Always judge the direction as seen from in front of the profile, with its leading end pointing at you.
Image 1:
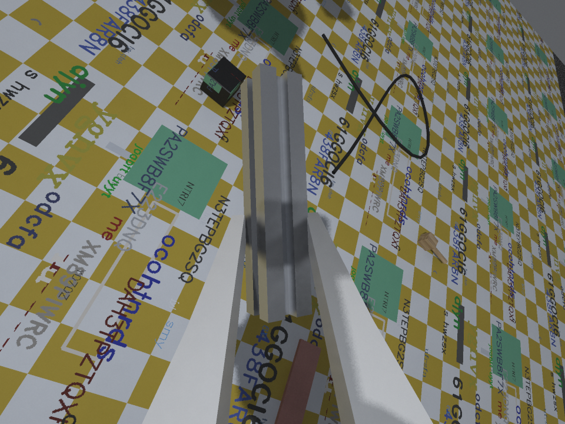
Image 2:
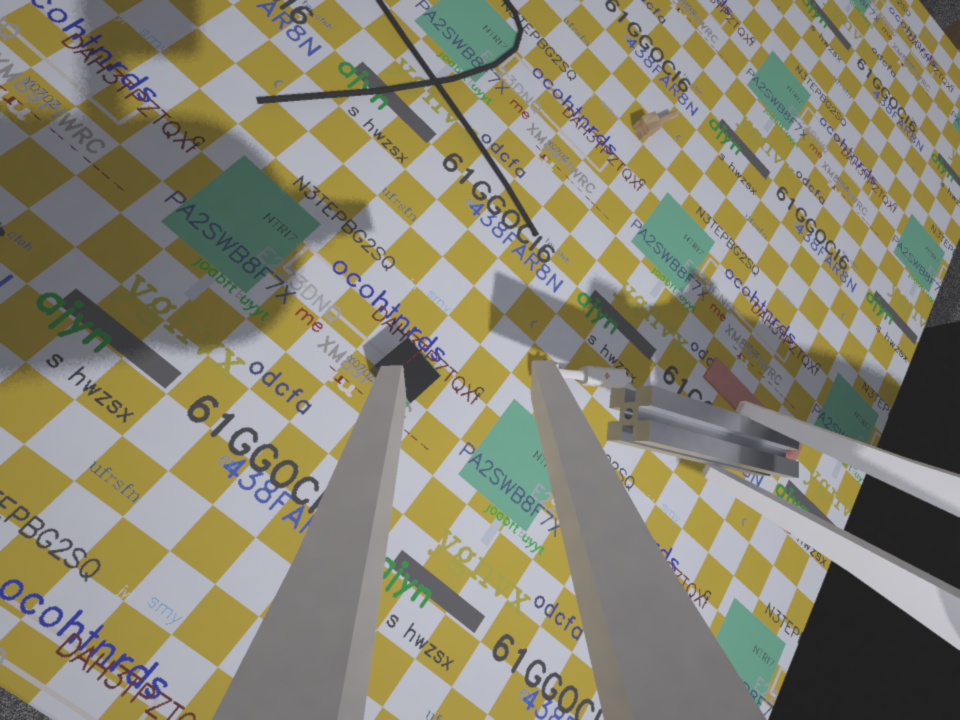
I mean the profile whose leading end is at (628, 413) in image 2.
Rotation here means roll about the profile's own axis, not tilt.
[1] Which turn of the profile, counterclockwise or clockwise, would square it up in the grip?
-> clockwise

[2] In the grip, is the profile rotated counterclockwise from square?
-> yes
